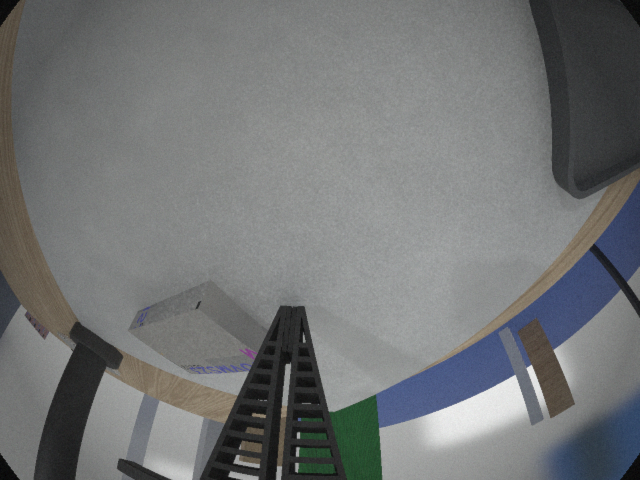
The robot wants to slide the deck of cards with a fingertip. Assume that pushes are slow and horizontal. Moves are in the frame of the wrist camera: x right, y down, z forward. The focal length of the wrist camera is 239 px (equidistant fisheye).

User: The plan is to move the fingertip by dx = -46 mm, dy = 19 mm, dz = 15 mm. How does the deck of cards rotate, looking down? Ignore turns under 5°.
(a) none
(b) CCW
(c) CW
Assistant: a
